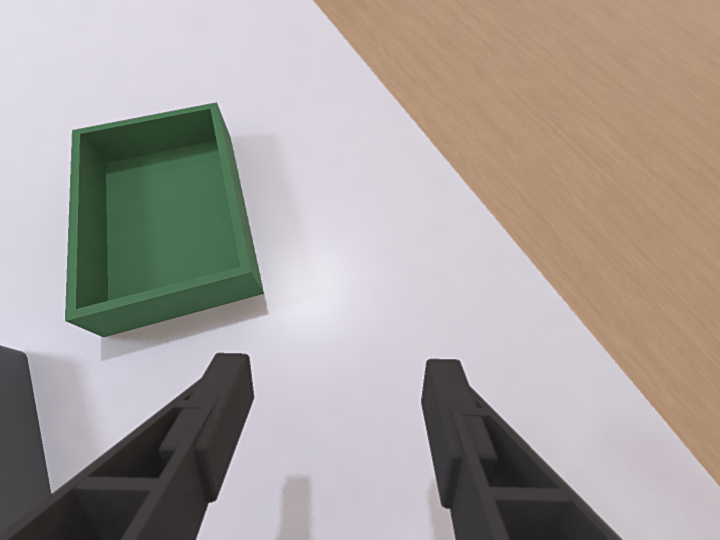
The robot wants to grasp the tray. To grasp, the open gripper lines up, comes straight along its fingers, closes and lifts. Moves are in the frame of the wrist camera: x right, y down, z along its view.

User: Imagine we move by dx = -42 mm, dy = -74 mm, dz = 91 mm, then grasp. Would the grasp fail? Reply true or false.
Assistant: false

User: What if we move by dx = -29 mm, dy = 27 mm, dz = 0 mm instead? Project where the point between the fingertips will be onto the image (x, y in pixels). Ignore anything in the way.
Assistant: [229, 479]

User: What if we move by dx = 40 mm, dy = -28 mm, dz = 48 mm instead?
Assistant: [444, 274]

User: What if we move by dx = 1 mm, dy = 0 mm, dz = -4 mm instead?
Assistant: [339, 383]

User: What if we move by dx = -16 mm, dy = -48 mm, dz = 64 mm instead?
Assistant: [311, 228]
